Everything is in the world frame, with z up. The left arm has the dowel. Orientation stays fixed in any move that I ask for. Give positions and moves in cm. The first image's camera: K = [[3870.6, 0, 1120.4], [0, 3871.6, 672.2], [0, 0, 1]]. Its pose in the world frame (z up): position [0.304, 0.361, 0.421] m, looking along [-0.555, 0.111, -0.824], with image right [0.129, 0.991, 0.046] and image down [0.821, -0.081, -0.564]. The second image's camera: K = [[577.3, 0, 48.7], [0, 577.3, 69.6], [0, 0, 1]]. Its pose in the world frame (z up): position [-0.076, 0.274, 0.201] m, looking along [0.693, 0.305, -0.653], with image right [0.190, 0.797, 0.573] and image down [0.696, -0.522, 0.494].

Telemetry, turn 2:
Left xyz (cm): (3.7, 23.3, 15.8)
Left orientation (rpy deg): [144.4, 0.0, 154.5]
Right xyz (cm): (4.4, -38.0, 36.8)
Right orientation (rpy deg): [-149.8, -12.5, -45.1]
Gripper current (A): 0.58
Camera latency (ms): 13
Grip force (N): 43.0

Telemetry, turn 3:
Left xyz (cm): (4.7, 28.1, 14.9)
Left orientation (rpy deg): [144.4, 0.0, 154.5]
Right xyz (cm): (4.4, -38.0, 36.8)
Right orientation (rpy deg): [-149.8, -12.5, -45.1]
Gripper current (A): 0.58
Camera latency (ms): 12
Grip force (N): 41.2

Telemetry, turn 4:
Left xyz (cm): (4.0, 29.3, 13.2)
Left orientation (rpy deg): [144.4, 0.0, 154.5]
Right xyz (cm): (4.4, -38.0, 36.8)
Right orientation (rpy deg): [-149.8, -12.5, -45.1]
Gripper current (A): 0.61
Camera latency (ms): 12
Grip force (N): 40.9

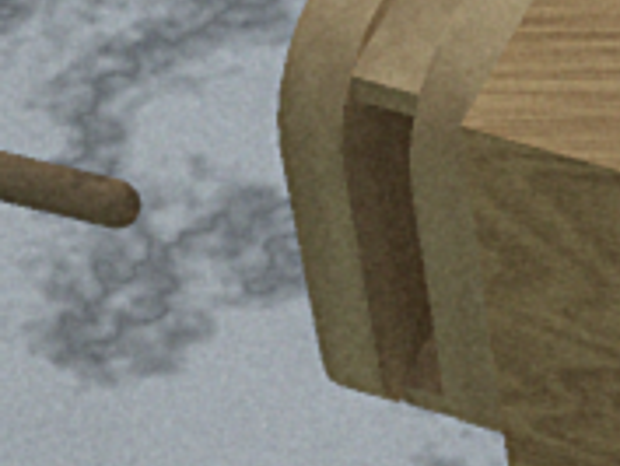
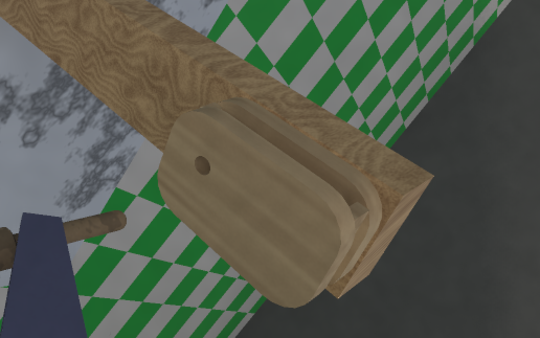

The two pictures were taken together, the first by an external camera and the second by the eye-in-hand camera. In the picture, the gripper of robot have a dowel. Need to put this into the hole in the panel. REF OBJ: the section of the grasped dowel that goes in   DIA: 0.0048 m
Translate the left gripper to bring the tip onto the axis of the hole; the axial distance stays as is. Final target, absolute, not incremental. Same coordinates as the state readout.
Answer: (3.1, 29.7, 13.3)
